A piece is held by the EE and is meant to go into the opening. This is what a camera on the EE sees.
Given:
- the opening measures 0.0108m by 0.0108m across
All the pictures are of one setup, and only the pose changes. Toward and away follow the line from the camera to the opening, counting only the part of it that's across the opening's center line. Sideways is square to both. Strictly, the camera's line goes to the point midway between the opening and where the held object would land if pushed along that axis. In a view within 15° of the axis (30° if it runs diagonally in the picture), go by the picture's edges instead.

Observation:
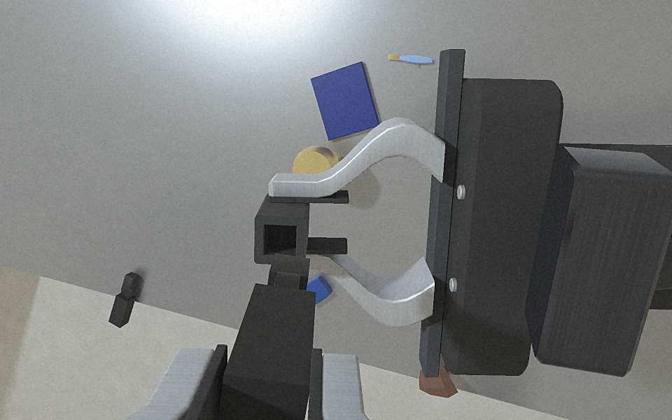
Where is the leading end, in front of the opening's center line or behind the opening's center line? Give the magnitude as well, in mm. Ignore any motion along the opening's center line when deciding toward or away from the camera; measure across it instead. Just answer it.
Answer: in front, 1.8 mm

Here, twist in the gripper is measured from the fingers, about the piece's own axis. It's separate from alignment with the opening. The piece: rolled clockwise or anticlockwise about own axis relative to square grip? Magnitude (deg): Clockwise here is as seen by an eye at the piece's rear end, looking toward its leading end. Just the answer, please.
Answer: clockwise, 6°

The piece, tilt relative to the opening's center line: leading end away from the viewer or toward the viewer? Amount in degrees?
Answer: 0°

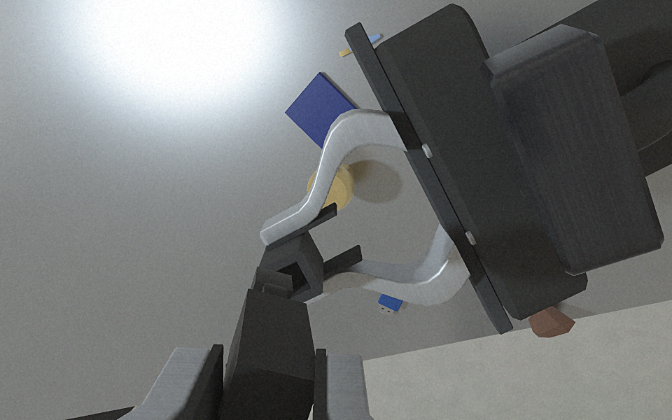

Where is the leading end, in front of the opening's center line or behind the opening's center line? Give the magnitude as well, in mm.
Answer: in front, 7.7 mm

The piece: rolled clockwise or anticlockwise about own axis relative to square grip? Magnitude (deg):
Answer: clockwise, 15°

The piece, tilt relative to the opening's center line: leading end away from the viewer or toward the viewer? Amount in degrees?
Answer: away, 5°

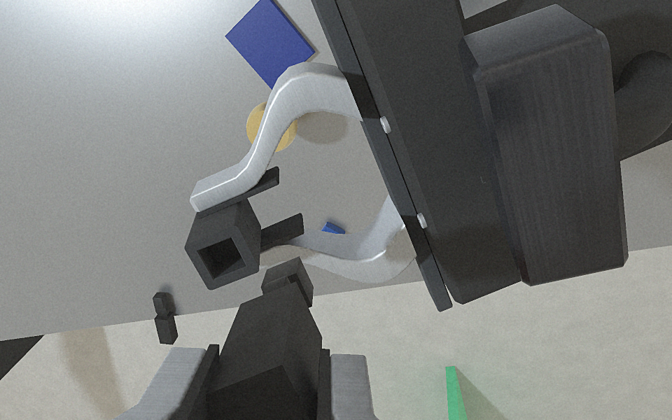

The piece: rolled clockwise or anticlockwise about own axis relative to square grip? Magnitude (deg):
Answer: anticlockwise, 26°

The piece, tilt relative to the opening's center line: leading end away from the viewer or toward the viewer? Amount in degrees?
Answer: away, 9°

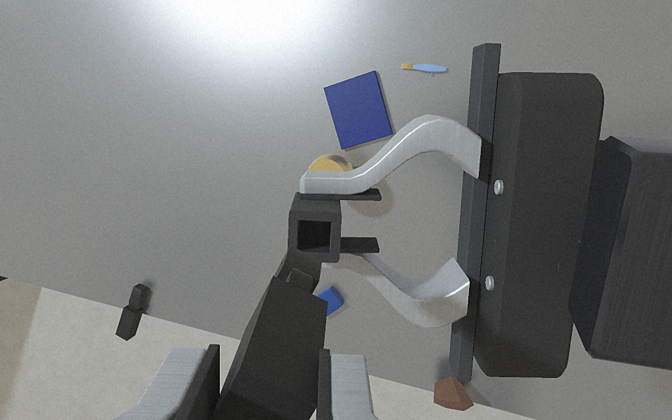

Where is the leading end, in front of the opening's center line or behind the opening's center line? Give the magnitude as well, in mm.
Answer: behind, 2.0 mm

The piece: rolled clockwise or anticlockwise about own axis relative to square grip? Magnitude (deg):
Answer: clockwise, 24°

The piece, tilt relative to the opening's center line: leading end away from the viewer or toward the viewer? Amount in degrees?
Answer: toward, 4°

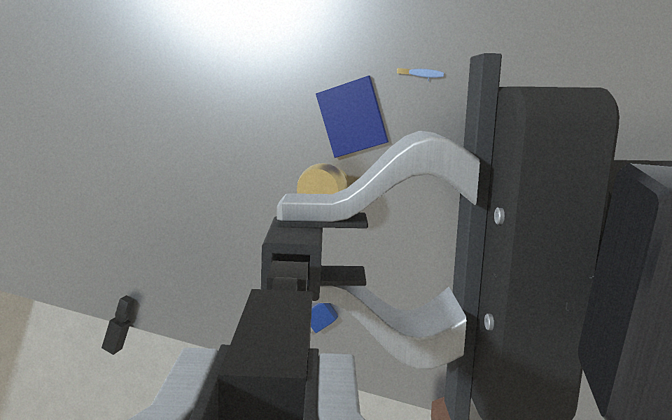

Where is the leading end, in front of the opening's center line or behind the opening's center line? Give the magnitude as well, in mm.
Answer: 0.0 mm

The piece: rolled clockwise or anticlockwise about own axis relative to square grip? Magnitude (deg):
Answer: 0°

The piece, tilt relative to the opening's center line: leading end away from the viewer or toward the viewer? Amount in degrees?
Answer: 0°

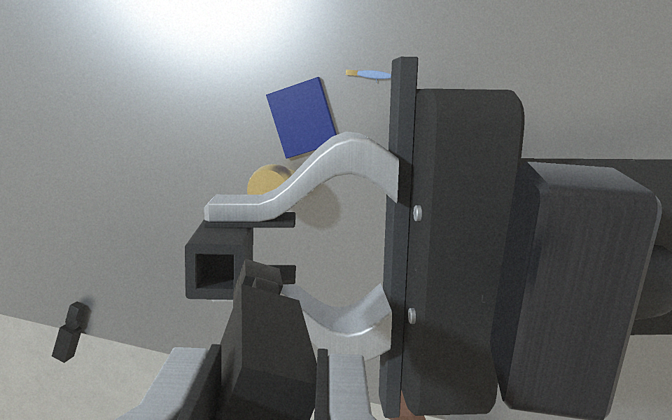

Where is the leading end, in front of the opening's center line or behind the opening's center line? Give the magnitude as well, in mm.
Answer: in front, 4.6 mm

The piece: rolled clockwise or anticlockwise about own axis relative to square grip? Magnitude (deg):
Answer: clockwise, 18°

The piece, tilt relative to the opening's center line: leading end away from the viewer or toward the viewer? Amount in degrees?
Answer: away, 2°

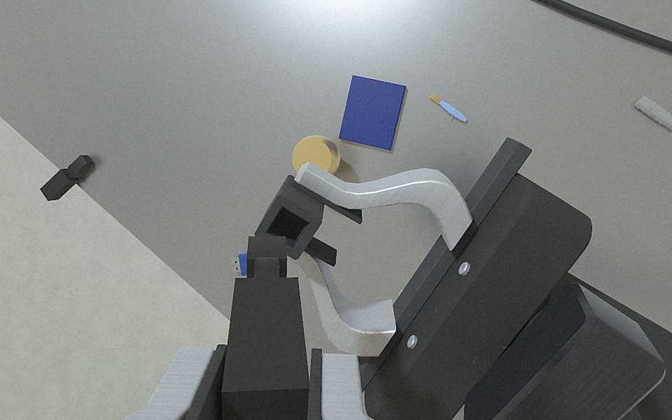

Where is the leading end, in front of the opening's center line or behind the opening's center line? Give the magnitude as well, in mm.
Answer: in front, 2.1 mm

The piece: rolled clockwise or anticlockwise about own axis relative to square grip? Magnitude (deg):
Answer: 0°

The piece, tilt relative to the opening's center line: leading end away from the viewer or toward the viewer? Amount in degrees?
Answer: toward, 2°

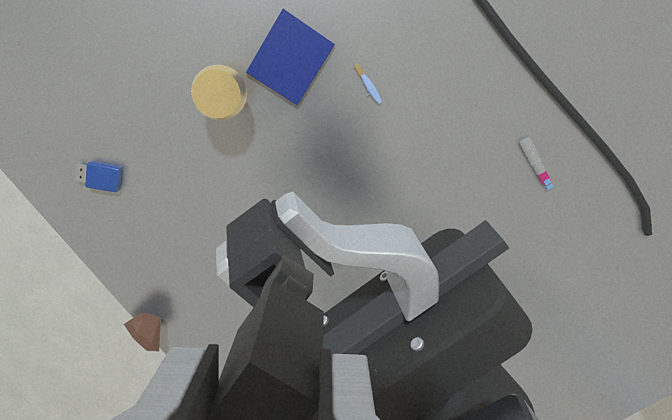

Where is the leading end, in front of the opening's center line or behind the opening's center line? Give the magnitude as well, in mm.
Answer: in front, 3.7 mm

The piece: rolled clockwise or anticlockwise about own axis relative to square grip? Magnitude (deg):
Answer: clockwise, 32°

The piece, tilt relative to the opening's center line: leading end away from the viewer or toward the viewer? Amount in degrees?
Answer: away, 19°
